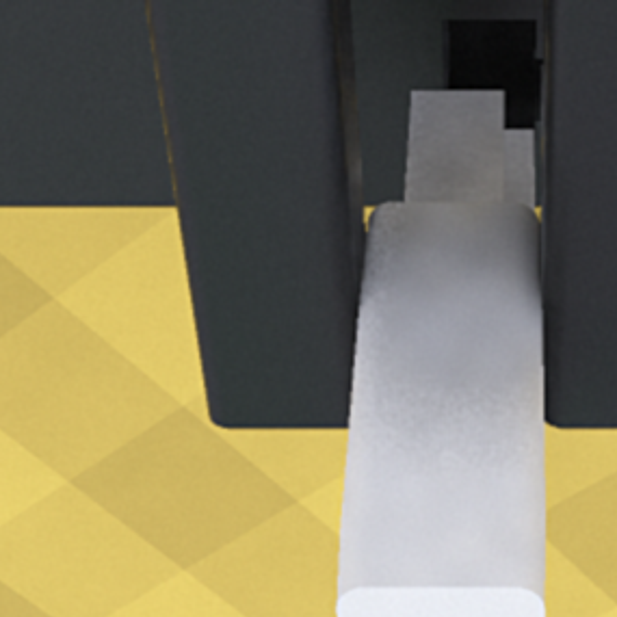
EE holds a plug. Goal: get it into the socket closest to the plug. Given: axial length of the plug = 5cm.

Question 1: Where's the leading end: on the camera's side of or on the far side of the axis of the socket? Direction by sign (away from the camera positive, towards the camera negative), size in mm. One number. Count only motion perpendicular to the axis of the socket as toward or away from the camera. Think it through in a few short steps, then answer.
Leading end at (459, 157), socket at (489, 90)
Gap along the axis ≈ 8.2 mm
Pushed straight in, it lands at (461, 96)
Its miss has a component of 7.3 px away from the camera
Scale that way ≈ 11.37 px/mm
Offset = 7.3 / 11.37 = 0.6 mm
Final answer: 0.6
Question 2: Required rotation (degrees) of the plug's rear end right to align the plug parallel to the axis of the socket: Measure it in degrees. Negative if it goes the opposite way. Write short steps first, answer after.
Leading end at (459, 157)
30 mm back along its center line: (450, 426)
If it were straight, that would be at (450, 426)
The difference has a component of 0.1 px left
At about 15.79 px/mm, that's 0.1 / 15.79 = 0.0 mm
Its rear end leans asin(0.0 / 30) = 0° that way
Final answer: 0
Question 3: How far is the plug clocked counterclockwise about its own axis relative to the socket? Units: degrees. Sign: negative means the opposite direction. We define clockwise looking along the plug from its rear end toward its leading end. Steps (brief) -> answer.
Across its leading end, its midline runs from (400, 157) to (518, 157)
Matched to the socket, that would run from (400, 157) to (518, 157)
So it's rolled about 0°
Final answer: 0
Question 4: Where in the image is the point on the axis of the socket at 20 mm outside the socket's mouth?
(487, 246)
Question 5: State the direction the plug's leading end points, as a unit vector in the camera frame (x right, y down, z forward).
[0.00, -0.73, 0.69]
